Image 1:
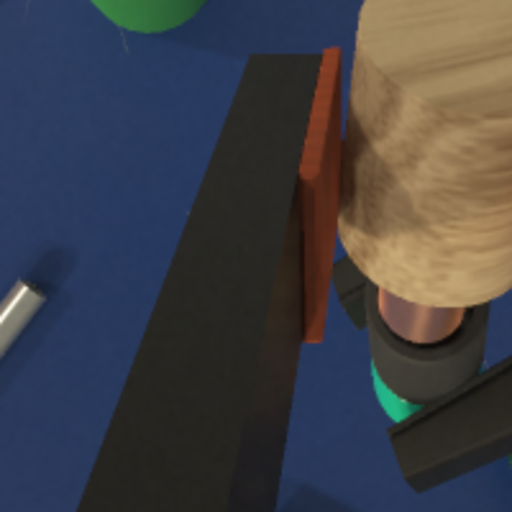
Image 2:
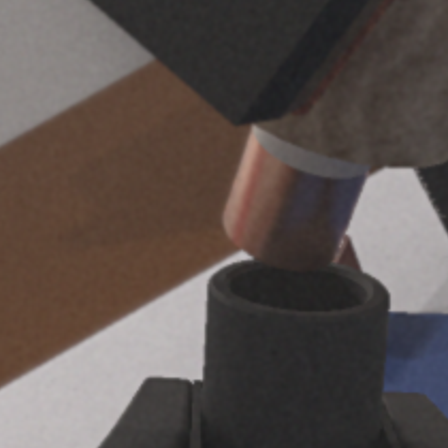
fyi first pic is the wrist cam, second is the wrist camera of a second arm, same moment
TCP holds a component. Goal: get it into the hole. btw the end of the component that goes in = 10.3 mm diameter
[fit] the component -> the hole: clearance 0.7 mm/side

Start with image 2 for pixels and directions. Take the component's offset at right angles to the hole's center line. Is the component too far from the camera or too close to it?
Too far from the camera, by 2 mm.

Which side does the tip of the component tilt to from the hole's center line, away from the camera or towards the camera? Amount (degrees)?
14 degrees away

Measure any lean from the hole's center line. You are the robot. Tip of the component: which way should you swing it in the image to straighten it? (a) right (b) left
a

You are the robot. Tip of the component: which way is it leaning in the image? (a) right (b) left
b

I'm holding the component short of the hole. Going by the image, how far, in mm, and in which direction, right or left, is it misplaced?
2 mm, left

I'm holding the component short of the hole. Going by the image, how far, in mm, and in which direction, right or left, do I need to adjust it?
2 mm, right
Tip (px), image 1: (420, 303)
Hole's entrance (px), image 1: (427, 293)
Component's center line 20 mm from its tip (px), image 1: (444, 177)
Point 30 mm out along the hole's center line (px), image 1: (428, 180)
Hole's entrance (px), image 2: (298, 284)
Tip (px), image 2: (279, 236)
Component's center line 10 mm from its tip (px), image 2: (314, 139)
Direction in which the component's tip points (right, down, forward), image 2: [-0.21, 0.84, 0.49]
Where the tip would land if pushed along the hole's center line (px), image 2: (276, 276)
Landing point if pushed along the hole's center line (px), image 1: (420, 314)

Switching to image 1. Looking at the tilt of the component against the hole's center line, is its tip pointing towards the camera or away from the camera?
Towards

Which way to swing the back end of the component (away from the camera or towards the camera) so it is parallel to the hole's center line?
Towards
